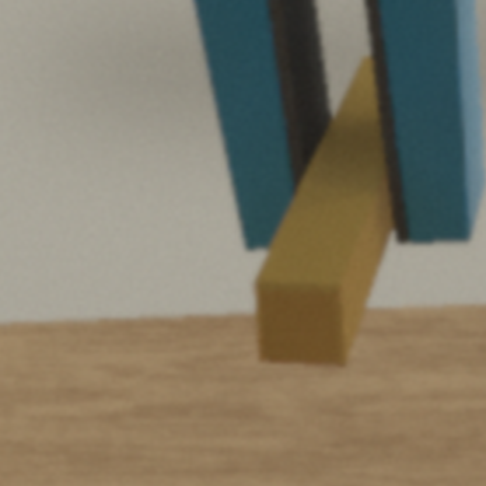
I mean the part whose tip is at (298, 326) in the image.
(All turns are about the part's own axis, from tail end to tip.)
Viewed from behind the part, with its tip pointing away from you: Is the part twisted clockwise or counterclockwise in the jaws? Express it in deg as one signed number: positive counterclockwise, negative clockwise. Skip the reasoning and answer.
+5
